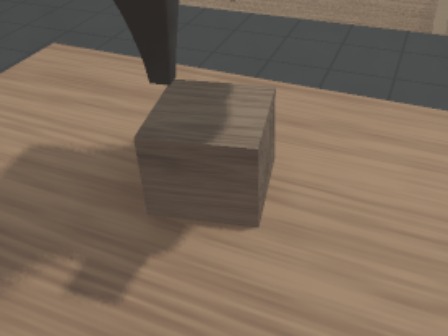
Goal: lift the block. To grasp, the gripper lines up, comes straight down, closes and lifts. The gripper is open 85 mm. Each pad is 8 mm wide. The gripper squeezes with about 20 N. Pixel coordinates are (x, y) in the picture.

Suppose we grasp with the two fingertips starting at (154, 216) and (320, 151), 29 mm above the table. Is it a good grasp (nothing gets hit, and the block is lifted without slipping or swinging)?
No
